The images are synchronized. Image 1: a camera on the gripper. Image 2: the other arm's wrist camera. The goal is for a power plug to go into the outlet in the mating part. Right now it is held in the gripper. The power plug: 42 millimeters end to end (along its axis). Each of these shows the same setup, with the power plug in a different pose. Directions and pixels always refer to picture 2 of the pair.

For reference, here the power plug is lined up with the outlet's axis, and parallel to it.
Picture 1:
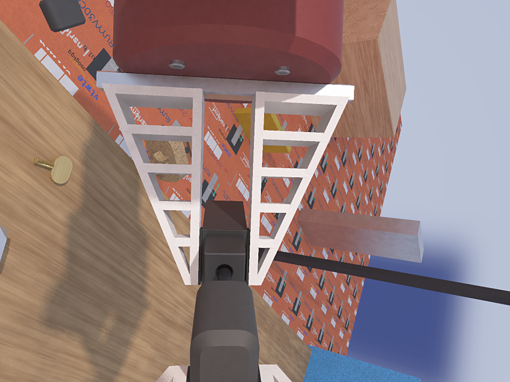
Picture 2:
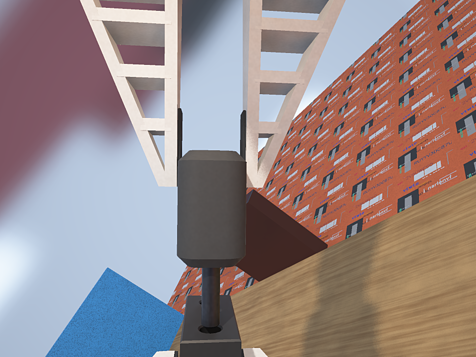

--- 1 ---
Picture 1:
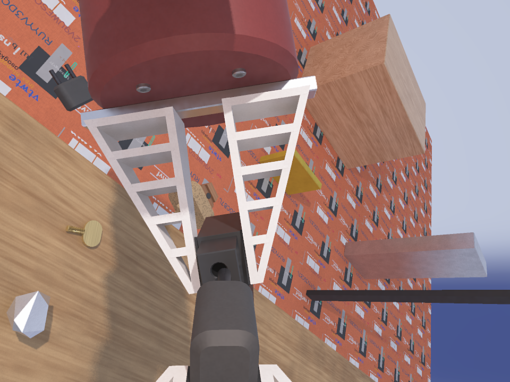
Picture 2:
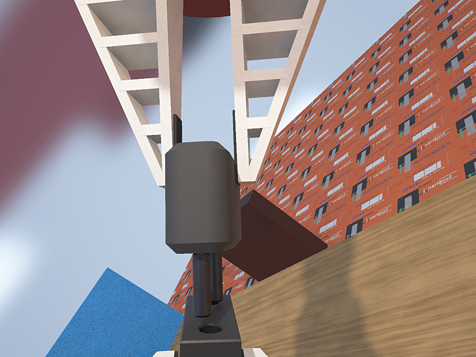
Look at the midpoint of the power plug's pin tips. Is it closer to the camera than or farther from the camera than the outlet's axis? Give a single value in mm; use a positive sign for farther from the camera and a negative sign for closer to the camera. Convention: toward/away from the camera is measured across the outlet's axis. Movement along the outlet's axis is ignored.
-0.2
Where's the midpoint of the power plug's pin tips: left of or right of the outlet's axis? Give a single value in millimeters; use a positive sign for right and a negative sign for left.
0.0
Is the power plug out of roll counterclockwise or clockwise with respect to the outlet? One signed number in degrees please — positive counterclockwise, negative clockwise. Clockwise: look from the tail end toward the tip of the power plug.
-12

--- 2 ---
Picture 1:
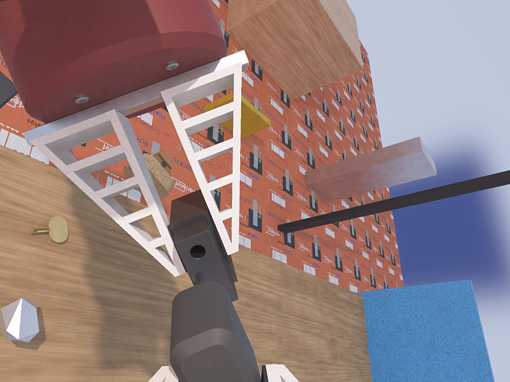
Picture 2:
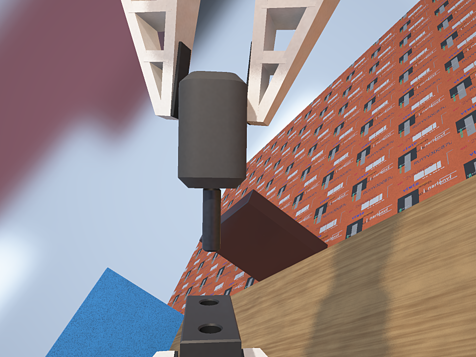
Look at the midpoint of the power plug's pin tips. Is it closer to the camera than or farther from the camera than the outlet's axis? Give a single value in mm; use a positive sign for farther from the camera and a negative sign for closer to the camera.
0.2
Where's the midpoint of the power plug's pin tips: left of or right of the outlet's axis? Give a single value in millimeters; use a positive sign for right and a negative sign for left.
0.0
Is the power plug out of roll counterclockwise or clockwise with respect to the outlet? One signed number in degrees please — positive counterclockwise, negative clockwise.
0

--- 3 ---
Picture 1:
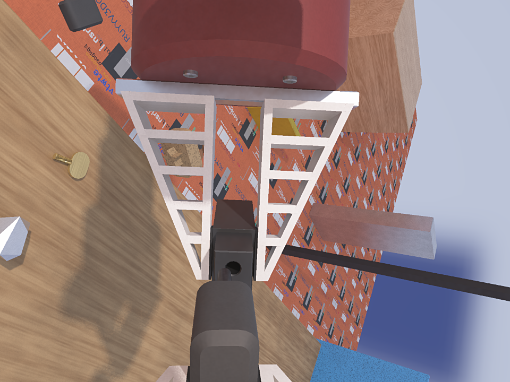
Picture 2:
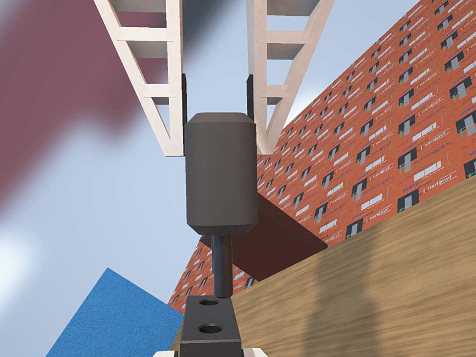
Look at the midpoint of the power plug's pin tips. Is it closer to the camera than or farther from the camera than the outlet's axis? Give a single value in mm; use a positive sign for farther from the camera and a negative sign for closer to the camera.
-3.0
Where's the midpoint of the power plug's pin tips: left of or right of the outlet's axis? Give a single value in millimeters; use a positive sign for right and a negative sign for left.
3.0
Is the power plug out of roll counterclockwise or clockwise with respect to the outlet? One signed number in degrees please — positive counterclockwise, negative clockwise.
0

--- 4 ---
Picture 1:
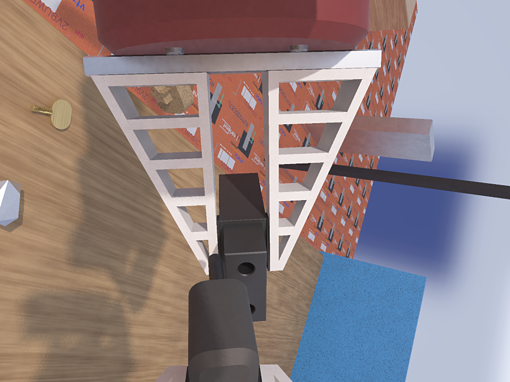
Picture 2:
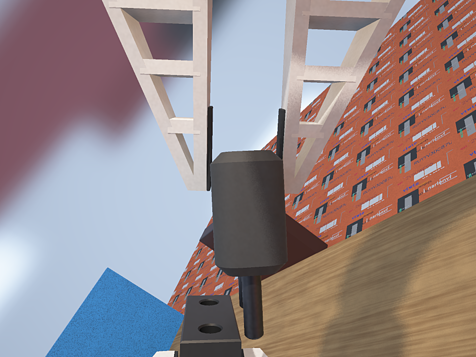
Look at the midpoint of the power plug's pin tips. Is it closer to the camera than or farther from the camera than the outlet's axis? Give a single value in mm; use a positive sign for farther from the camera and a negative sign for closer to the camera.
-5.0
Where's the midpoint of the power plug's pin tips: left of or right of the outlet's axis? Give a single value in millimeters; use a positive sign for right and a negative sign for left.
10.6
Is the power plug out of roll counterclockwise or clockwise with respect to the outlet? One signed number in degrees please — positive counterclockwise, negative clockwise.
-2
